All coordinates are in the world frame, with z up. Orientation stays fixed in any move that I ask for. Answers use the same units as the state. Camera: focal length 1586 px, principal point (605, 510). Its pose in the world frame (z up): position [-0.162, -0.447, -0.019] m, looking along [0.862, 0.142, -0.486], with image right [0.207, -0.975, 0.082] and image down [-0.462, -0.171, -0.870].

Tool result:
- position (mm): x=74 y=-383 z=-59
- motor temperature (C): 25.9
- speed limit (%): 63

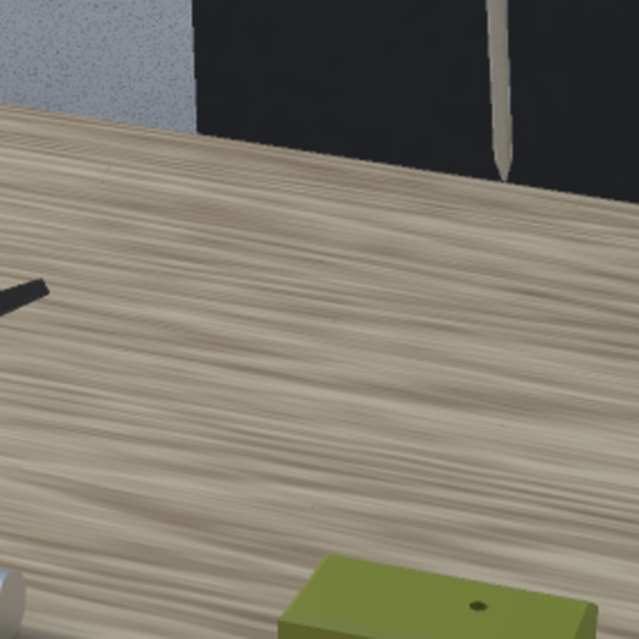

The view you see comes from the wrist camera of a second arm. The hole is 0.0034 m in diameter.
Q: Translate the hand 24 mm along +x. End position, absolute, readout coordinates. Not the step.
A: x=98 y=-383 z=-59
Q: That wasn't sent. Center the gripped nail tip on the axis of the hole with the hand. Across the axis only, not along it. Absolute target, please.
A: x=73 y=-383 z=-59
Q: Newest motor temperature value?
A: 25.9 C
